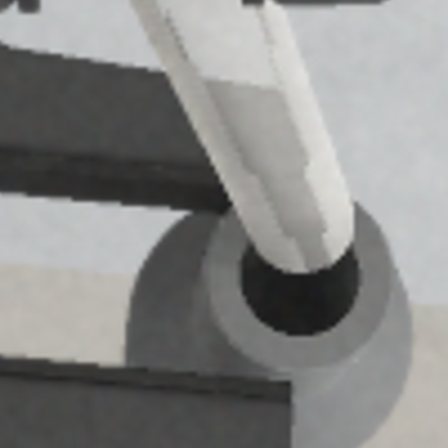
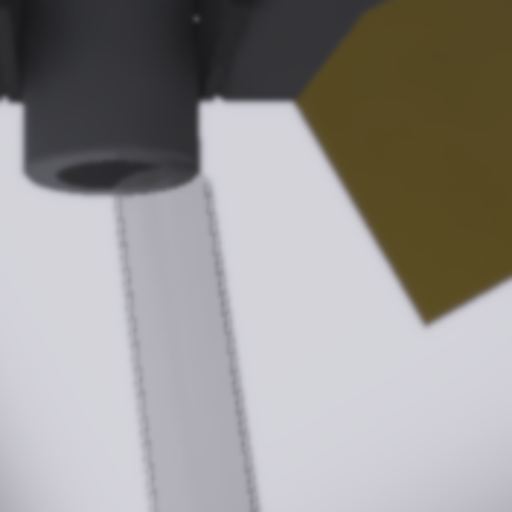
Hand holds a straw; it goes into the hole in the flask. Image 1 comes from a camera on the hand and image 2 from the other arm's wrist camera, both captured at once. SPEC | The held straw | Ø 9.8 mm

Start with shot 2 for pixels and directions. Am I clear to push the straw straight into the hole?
Not yet. Swing the straw's back end 5° left and 11° farther from the camera, pivoting on its tip. Shift the straw 4.9 mm left. Then push it straight in.
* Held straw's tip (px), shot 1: (301, 220)
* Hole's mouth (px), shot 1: (299, 275)
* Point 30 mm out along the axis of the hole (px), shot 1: (327, 223)
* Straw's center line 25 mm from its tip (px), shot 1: (268, 144)
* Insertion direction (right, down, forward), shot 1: [0.04, 0.28, 0.96]
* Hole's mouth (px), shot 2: (112, 175)
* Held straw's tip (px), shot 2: (162, 189)
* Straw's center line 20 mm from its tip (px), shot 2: (187, 385)
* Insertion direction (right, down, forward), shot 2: [-0.01, -0.95, 0.32]
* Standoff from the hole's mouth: 1.5 mm
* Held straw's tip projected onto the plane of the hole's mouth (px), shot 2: (161, 174)
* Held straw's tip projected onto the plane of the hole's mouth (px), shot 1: (300, 223)

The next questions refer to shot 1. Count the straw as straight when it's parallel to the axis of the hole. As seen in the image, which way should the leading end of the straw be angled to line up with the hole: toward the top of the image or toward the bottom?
top

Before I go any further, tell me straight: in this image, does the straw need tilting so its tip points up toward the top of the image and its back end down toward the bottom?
Yes
